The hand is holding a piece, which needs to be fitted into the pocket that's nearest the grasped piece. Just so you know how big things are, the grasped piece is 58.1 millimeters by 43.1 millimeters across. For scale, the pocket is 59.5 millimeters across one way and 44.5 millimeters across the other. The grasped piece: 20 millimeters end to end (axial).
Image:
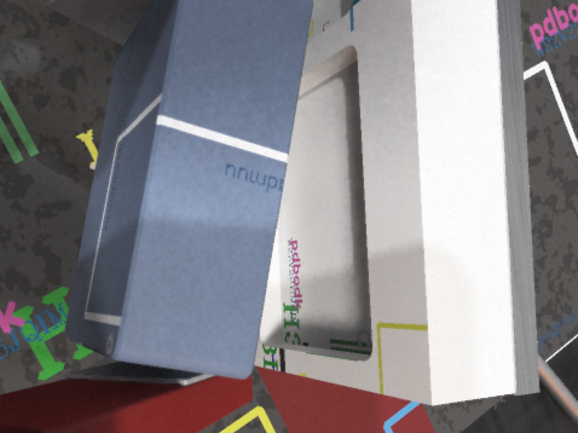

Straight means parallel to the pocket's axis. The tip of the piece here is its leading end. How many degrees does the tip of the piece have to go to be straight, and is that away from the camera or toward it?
2°, away from the camera
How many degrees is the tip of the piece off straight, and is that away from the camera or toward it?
2°, toward the camera
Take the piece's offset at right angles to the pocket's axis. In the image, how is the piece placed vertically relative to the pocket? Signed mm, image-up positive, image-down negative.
+2.8 mm
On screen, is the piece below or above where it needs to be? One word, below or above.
above
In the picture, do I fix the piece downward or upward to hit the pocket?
Fix it downward in the picture.
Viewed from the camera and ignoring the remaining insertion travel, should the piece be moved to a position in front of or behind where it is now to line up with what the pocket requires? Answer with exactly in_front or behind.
behind
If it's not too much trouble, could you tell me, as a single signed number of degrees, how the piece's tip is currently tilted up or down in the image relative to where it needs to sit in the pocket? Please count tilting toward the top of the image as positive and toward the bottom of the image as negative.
-13°
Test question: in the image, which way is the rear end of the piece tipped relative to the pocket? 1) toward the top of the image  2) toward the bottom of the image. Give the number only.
1
